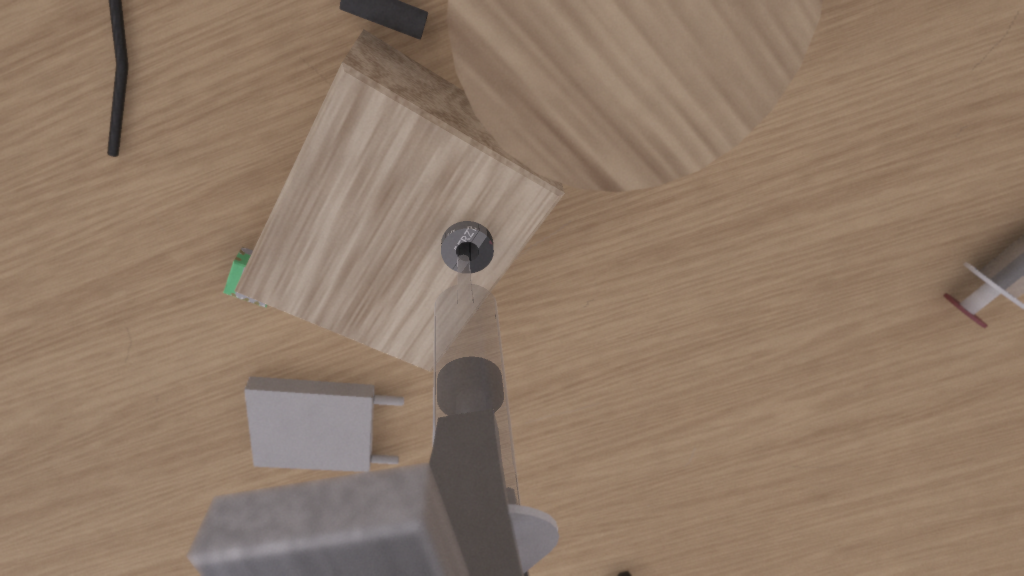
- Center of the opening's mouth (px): (467, 251)
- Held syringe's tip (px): (463, 259)
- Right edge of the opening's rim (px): (479, 251)
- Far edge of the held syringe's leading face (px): (463, 264)
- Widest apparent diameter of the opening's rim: 23 px
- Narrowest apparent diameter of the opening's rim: 20 px
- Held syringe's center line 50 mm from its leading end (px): (469, 380)
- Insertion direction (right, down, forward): [-0.07, -0.57, 0.82]
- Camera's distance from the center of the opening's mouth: 18.5 cm
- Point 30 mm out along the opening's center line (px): (468, 309)
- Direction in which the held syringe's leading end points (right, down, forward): [-0.10, -0.62, 0.78]
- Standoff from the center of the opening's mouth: 4.3 mm
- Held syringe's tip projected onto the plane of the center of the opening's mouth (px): (463, 252)
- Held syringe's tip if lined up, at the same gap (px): (467, 258)

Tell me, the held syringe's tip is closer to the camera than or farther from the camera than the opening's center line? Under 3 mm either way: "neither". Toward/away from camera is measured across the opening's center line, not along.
neither

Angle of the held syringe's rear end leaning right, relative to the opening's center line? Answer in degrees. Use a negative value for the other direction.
2

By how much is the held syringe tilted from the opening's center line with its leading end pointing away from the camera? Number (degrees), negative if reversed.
-4

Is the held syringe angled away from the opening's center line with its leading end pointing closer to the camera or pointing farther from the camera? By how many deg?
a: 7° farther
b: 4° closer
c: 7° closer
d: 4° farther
b
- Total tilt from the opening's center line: 4°
